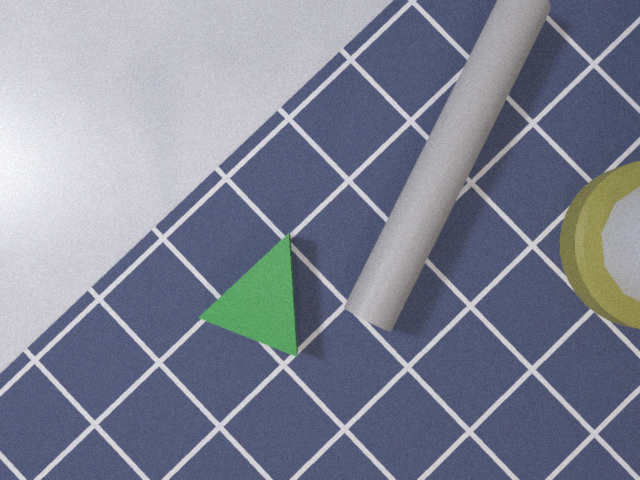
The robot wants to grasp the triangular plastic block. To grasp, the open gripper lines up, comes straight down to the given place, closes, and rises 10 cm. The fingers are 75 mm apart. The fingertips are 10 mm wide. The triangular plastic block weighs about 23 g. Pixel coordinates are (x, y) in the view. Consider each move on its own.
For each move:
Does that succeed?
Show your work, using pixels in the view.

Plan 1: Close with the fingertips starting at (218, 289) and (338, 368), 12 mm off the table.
Way in: clear.
The fingers overlap it by 5 mm from their tips.
Width at the pads: 49 mm
Once gripped, the pads press on it head-on.
Weight: about 23 g
Center of mass: (263, 301), 8 mm horizontally from the middle of where it's gripped
The pads can hold that.
Answer: Yes

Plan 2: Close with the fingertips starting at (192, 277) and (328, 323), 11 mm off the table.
Way in: clear.
The fingers overlap it by 6 mm from their tips.
Width at the pads: 39 mm
Once gripped, the pads press on it about 25° from head-on.
Weight: about 23 g
Center of mass: (263, 301), 1 mm horizontally from the middle of where it's gripped
The pads can hold that.
Answer: Yes

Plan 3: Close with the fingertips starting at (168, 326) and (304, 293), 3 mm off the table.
Way in: clear.
The fingers overlap it by 13 mm from their tips.
Width at the pads: 49 mm
Once gripped, the pads press on it head-on.
Weight: about 23 g
Center of mass: (263, 301), 10 mm horizontally from the middle of where it's gripped
The pads can hold that.
Answer: Yes

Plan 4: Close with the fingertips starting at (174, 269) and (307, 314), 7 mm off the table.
Way in: clear.
The fingers overlap it by 9 mm from their tips.
Width at the pads: 39 mm
Once gripped, the pads press on it about 25° from head-on.
Weight: about 23 g
Center of mass: (263, 301), 1 mm horizontally from the middle of where it's gripped
The pads can hold that.
Answer: Yes

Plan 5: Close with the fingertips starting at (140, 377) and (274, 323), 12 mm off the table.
Way in: a finger hits the triangular plastic block at (274, 314).
Answer: No

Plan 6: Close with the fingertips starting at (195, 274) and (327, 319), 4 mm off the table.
Way in: clear.
The fingers overlap it by 12 mm from their tips.
Width at the pads: 39 mm
Once gripped, the pads press on it about 25° from head-on.
Weight: about 23 g
Center of mass: (263, 301), 1 mm horizontally from the middle of where it's gripped
The pads can hold that.
Answer: Yes

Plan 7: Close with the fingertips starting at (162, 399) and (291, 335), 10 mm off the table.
Way in: a finger hits the triangular plastic block at (295, 338).
Answer: No
